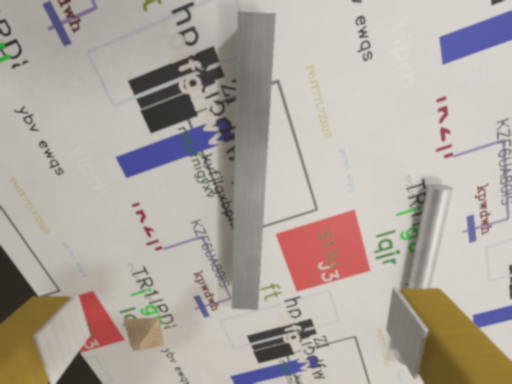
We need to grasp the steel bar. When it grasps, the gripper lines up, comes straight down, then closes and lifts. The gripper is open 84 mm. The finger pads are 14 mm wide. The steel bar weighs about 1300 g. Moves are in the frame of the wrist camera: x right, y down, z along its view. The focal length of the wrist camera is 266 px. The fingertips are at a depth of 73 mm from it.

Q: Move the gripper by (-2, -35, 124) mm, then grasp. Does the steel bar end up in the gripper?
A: No.
